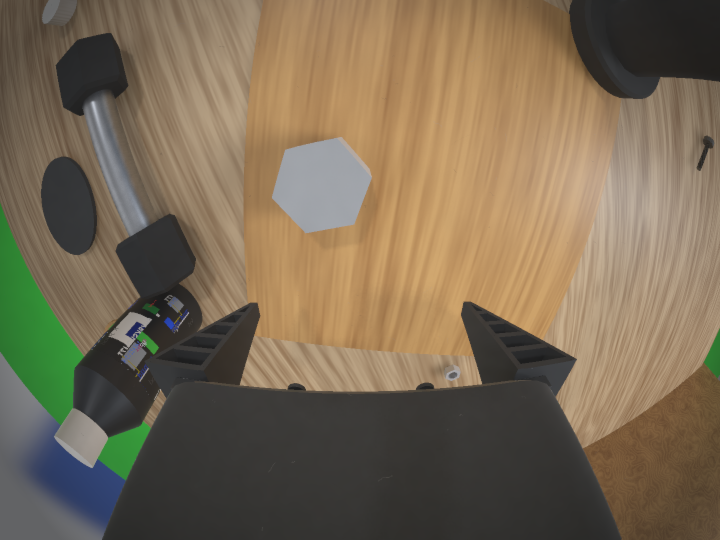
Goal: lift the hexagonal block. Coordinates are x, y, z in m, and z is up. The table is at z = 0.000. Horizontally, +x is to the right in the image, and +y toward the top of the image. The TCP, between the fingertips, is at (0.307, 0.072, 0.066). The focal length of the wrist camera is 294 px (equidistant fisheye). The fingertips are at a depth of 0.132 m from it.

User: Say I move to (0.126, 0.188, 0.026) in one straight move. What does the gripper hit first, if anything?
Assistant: Nothing

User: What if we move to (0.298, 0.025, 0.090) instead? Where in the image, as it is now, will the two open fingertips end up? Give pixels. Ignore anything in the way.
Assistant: (249, 408) and (438, 411)

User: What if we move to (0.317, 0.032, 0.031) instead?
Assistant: (299, 330) and (448, 328)

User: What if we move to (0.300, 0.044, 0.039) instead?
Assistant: (268, 321) and (429, 321)

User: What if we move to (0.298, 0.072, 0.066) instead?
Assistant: (240, 308) and (443, 308)

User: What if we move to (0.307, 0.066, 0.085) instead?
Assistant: (249, 345) and (471, 344)

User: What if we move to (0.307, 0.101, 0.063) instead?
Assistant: (250, 250) and (470, 249)

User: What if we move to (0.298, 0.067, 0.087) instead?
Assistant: (228, 345) and (453, 346)
